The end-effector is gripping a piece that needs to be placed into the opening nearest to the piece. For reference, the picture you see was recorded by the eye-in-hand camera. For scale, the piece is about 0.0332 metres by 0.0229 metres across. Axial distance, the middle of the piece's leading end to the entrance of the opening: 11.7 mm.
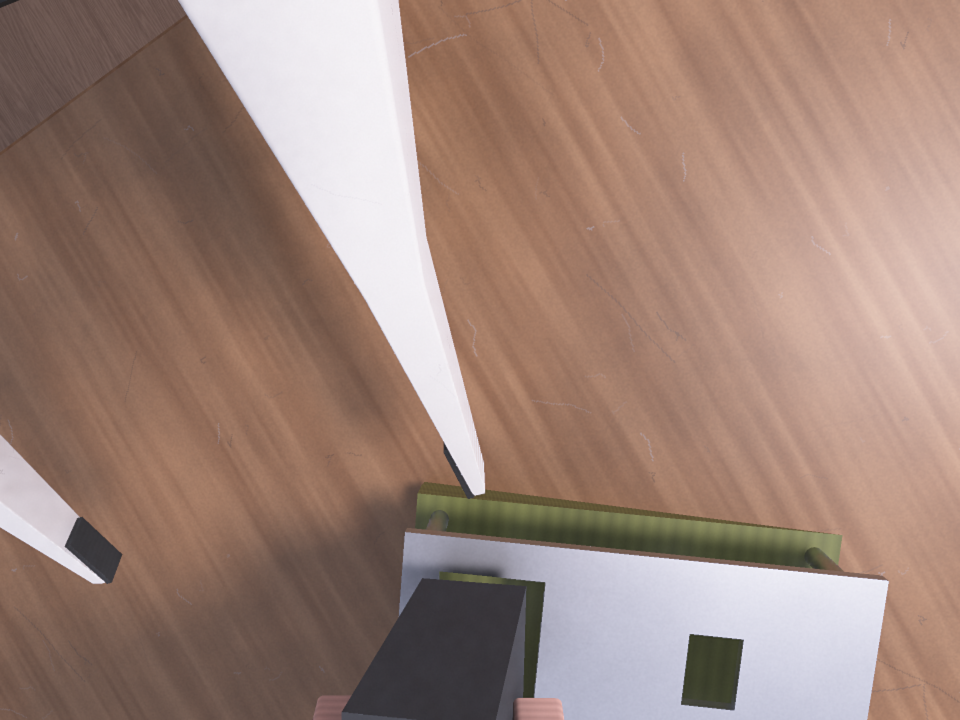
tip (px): (472, 655)
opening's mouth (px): (485, 648)
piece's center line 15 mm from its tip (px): (460, 689)
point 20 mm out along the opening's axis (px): (481, 693)
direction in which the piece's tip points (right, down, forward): [0.15, -0.09, 0.99]
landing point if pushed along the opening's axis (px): (475, 630)
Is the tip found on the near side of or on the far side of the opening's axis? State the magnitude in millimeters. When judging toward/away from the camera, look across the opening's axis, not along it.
near side, 4 mm
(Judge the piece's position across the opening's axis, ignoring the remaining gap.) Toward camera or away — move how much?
4 mm away from the camera.
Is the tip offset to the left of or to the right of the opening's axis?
left
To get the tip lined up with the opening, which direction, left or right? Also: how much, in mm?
right, 3 mm
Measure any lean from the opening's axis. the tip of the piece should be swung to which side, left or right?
left
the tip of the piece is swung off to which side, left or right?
right
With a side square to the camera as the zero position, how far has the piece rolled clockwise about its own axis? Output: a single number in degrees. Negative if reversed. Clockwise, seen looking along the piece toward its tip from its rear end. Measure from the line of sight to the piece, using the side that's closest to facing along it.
-16
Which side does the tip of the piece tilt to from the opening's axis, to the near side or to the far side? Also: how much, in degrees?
far side, 1°
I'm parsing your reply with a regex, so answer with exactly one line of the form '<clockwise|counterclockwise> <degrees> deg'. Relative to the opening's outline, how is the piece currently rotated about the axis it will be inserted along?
counterclockwise 4 deg
